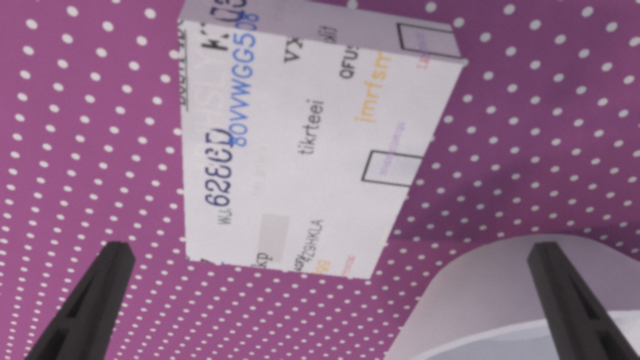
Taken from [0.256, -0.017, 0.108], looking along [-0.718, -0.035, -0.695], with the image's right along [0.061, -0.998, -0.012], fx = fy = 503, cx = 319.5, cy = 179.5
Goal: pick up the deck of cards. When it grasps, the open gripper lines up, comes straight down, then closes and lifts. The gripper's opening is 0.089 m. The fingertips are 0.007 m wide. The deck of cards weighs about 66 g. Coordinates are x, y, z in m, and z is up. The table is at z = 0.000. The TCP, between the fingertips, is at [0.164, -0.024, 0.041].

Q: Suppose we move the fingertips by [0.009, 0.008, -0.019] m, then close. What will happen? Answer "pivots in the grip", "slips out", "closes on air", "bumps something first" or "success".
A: closes on air

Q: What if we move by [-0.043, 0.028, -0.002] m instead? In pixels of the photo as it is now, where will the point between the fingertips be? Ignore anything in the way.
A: [221, 330]

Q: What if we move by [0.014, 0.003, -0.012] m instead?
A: [322, 170]

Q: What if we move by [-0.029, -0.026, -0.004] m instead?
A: [417, 306]

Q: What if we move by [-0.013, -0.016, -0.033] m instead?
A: [380, 185]
